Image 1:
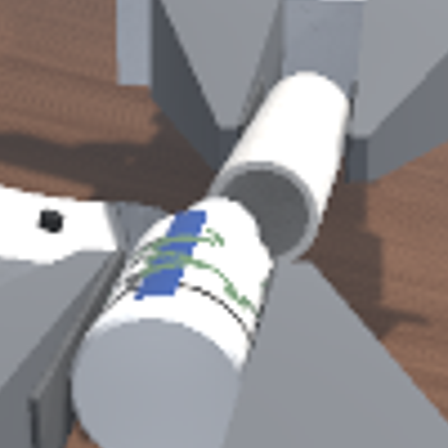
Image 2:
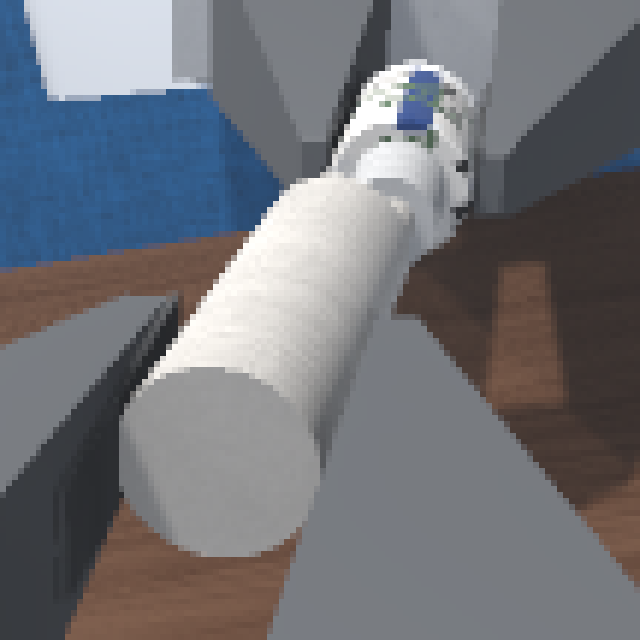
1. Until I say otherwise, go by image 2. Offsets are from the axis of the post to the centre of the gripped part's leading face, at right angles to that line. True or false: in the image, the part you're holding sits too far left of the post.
True

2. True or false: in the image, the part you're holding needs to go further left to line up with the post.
False

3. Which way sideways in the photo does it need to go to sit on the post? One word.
right

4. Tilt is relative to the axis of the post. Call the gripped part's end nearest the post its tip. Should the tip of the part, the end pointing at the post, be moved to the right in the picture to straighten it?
No

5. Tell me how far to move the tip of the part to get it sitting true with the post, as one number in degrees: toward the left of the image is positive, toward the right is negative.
2.8°

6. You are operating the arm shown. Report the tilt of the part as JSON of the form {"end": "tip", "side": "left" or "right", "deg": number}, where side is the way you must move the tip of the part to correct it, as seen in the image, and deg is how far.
{"end": "tip", "side": "left", "deg": 2.8}
